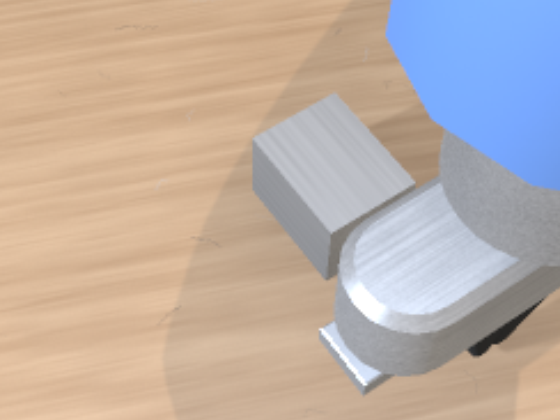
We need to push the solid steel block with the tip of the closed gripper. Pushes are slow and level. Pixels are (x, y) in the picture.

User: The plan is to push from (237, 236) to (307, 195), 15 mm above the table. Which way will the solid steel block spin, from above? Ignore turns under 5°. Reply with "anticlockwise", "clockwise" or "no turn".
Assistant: no turn
